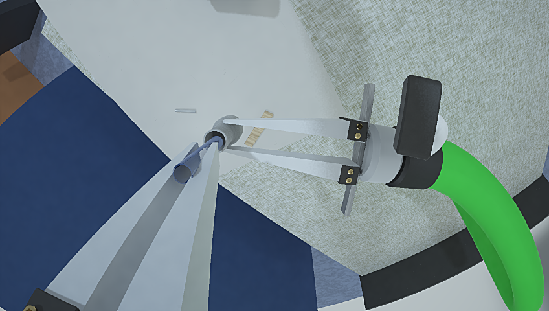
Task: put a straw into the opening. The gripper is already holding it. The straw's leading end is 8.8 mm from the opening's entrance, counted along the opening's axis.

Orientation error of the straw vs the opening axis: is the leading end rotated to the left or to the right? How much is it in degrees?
0°
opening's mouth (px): (214, 141)
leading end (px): (216, 142)
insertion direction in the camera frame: [-0.04, -0.23, 0.97]
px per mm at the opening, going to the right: 1.3
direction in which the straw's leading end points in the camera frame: [-0.03, -0.23, 0.97]
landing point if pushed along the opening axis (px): (219, 140)
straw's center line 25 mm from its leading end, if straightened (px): (208, 149)
